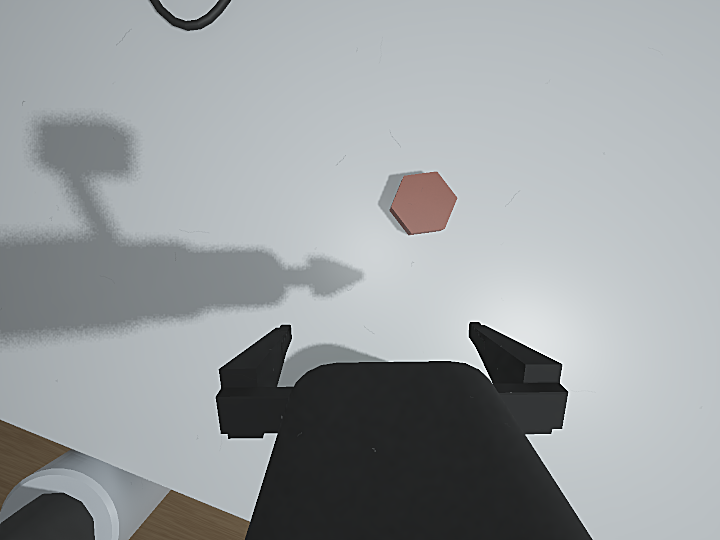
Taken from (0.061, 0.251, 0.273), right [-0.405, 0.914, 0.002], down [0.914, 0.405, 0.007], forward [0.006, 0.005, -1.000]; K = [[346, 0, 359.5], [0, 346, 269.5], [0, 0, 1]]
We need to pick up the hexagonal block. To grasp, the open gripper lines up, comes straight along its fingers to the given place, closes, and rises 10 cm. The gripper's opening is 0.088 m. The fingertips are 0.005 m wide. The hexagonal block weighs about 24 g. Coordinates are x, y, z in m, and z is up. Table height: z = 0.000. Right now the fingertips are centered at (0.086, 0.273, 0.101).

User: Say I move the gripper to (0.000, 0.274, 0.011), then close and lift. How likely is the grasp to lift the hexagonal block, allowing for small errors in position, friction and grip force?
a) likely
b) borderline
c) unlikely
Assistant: a
